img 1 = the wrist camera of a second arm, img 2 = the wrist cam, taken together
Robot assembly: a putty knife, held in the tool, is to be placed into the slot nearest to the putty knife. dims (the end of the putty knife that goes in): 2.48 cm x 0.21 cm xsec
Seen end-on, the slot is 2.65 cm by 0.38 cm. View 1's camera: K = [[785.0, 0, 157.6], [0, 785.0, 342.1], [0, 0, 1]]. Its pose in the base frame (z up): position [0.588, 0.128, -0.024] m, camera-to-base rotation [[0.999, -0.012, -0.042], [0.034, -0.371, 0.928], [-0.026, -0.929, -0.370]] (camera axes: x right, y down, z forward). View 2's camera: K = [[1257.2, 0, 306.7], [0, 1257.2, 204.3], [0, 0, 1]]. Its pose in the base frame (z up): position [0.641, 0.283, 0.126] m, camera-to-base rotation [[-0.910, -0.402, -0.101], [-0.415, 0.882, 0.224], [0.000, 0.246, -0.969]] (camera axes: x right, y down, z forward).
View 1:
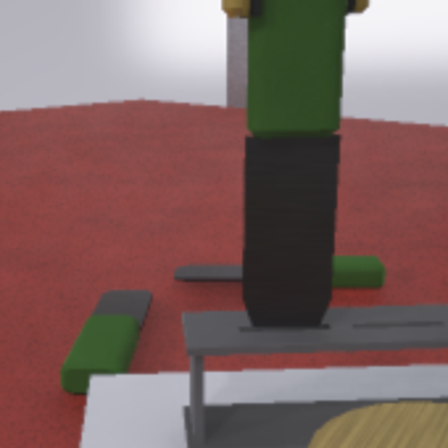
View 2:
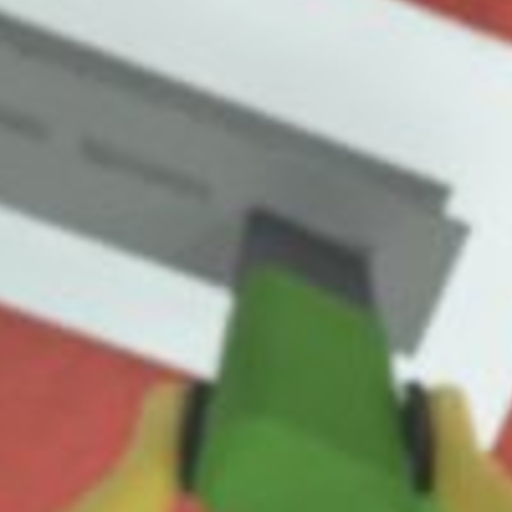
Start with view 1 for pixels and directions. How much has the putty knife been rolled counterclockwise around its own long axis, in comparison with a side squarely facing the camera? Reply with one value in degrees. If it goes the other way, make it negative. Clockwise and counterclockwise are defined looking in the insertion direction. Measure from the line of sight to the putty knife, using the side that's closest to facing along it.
4

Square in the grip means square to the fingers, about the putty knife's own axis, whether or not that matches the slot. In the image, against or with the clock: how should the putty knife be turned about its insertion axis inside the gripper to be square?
against the clock

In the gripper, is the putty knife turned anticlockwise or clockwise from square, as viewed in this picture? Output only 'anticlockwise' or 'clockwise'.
clockwise

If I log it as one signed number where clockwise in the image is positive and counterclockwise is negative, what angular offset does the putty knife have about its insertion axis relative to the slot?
6°

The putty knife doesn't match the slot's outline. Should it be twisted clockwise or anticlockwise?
anticlockwise

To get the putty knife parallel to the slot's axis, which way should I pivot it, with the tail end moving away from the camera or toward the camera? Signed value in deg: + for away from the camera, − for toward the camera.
0

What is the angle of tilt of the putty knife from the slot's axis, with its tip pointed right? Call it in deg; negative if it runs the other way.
0

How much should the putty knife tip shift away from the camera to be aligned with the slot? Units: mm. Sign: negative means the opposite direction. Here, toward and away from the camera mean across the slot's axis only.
0.4

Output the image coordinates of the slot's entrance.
(284, 328)

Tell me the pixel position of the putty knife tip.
(285, 326)

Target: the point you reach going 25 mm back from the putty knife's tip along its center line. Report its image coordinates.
(288, 240)

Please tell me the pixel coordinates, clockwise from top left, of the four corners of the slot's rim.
(238, 327), (329, 324), (332, 329), (239, 332)

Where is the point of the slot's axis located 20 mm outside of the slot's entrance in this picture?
(287, 261)

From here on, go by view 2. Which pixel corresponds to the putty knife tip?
(308, 231)

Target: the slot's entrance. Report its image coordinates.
(308, 232)

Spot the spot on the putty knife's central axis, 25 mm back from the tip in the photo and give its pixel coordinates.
(308, 270)

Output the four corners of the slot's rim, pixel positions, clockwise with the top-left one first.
(246, 198), (376, 247), (368, 265), (239, 216)

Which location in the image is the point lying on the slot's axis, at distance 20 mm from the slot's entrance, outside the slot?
(308, 262)

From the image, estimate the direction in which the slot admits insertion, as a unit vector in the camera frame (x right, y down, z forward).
[0.00, -0.25, 0.97]

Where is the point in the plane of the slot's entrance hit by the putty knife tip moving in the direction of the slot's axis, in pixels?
(308, 229)

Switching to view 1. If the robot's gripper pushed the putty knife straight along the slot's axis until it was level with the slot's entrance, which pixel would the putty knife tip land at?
(285, 328)

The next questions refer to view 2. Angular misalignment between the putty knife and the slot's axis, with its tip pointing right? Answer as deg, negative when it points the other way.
0
